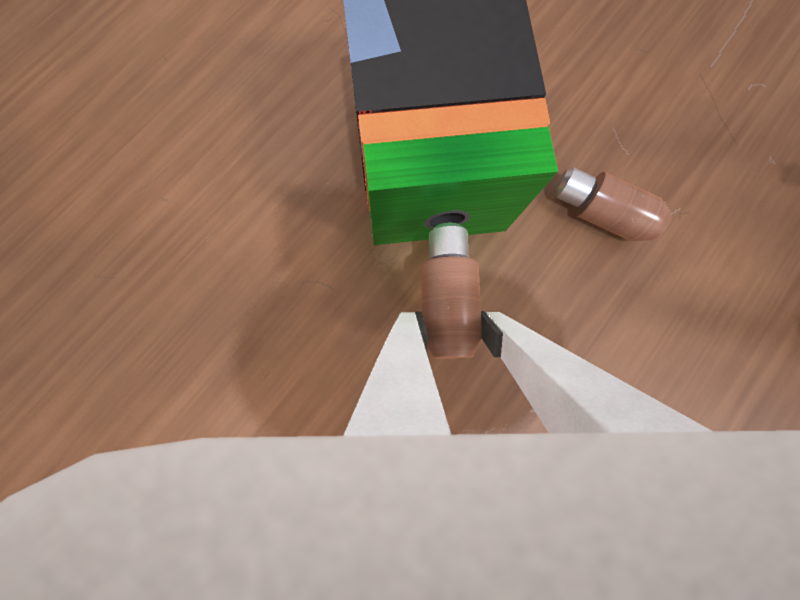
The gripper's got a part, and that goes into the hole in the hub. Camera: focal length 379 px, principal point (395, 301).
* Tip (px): (448, 227)
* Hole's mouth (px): (447, 220)
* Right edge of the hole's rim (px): (465, 217)
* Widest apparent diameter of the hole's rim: 36 px
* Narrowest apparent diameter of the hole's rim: 13 px
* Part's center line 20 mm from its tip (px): (449, 281)
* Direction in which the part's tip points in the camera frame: [-0.01, -0.98, 0.19]
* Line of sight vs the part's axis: 69°
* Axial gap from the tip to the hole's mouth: 7.0 mm
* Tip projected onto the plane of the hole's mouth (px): (445, 209)
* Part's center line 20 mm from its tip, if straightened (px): (456, 281)
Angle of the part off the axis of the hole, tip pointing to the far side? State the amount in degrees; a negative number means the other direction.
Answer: 2
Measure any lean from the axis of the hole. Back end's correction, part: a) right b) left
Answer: a
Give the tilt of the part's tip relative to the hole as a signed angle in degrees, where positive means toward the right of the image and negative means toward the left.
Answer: +6°
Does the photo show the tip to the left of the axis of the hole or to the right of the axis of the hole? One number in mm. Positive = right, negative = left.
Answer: -0.1
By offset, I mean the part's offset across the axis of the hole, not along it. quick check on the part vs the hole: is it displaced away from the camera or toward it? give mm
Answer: toward the camera, 10.9 mm
